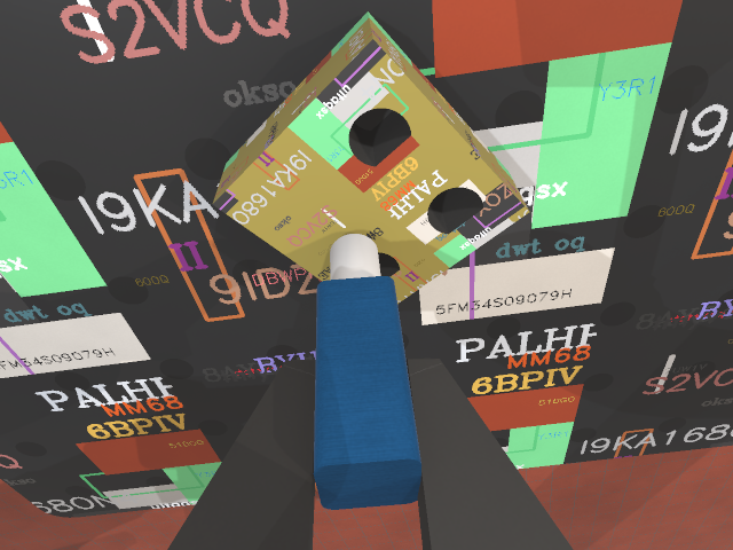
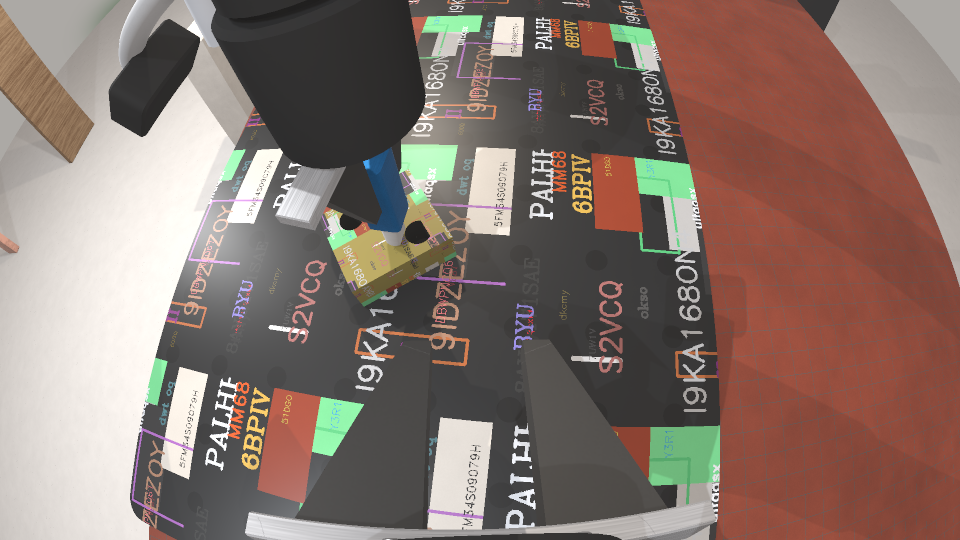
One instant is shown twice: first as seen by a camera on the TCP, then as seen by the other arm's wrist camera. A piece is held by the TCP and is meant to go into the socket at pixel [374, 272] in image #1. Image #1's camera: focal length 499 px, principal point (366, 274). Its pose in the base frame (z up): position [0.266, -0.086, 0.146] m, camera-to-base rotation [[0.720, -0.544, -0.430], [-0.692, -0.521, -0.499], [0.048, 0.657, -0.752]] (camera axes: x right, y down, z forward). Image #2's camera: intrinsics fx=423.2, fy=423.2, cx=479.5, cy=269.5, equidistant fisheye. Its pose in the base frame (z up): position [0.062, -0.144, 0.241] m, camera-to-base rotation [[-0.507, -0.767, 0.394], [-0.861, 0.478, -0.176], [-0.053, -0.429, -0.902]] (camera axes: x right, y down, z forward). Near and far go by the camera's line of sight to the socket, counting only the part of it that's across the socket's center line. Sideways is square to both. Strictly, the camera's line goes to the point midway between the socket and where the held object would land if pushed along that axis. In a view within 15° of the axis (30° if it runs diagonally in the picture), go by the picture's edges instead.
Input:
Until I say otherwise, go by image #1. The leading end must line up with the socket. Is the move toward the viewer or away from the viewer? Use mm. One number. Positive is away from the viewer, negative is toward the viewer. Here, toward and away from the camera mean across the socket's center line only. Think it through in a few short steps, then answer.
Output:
Image #1: leading end at (353, 251), socket at (374, 272)
Image #2: leading end at (396, 235), socket at (418, 232)
Let g be the gap along the axis, d the offset away from image #1's camera, and s the offset to the right in image #1
s ≈ -6.0 mm
In image #1 it looks -6.8 mm out along the axis: 0.66 g + 0.75 d + 0.02 s = -6.8
In image #2 it looks 2.2 mm out along the axis: 0.54 g - 0.44 d + 0.72 s = 2.2
Solving: g = 2.8 mm, d = -11.4 mm
Final answer: 11.4
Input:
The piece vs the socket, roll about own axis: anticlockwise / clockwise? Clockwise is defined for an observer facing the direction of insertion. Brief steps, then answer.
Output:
Across its leading end, its midline runs from (331, 253) to (376, 249)
Matched to the socket, that would run from (338, 264) to (370, 238)
So it's rolled about 41° clockwise
Final answer: clockwise
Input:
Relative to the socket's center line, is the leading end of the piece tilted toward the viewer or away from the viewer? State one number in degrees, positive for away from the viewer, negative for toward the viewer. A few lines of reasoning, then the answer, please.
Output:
Leading end at (353, 251)
50 mm back along its center line: (363, 390)
If it were straight, that would be at (360, 388)
The difference has a component of 2.7 px away from the viewer
At about 2.64 px/mm, that's 2.7 / 2.64 = 1.0 mm
Its tail end leans asin(1.0 / 50) = 1° that way, so its leading end points toward the viewer
Final answer: -1
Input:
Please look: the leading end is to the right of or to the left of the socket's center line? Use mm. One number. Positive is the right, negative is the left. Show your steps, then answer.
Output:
Leading end at (353, 251), socket at (374, 272)
Gap along the axis ≈ 2.9 mm
Pushed straight in, it lands at (353, 245)
Its miss has a component of 19.1 px to the left
Scale that way ≈ 3.18 px/mm
Offset = 19.1 / 3.18 = 6.0 mm
Final answer: -6.0
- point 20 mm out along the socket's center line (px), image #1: (378, 317)
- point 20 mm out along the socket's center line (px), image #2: (411, 214)
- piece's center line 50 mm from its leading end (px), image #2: (377, 185)
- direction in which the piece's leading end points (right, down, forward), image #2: [0.03, 0.44, 0.90]
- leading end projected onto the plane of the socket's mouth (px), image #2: (397, 238)
